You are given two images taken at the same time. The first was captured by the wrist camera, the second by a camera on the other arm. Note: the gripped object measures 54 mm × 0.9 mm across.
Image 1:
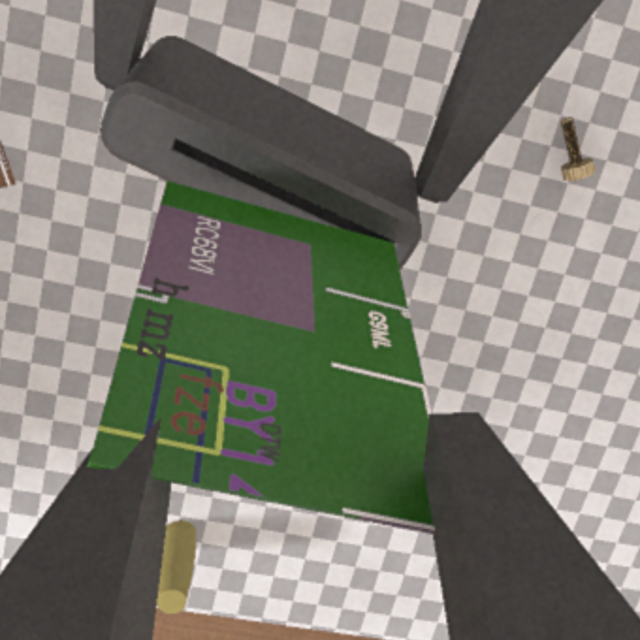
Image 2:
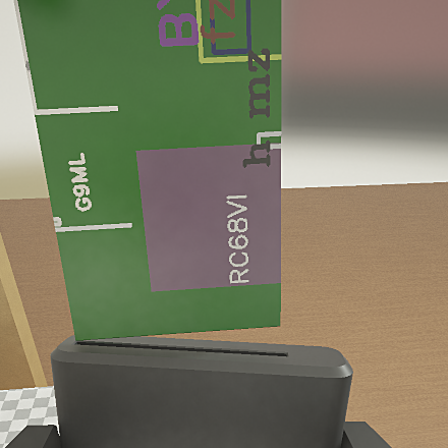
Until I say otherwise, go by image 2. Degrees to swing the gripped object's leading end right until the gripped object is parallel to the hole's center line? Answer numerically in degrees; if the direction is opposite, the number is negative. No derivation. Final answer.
-5
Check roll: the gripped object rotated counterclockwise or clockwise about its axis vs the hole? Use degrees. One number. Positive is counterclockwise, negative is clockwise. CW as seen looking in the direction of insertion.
8
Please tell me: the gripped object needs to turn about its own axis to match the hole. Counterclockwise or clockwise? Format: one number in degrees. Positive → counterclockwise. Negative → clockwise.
-8
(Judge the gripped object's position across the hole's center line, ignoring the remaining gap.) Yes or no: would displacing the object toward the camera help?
Yes
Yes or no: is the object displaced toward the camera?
No
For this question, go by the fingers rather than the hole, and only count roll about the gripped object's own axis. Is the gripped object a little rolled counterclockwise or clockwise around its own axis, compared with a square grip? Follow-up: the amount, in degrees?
18° clockwise
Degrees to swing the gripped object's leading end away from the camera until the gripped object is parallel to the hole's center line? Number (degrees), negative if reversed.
1
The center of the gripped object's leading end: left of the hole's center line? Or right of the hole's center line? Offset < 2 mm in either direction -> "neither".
neither
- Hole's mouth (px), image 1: (287, 197)
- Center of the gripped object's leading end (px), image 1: (283, 214)
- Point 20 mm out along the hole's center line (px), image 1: (279, 238)
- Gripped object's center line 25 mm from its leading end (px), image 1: (283, 272)
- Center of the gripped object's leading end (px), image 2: (179, 333)
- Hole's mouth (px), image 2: (179, 348)
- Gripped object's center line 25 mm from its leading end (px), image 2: (170, 234)
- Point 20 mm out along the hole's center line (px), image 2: (179, 271)
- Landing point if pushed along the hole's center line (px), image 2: (179, 344)
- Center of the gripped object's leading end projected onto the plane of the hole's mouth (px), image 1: (284, 207)
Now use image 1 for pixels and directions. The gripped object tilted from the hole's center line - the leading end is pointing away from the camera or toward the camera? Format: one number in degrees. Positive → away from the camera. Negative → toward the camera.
-1
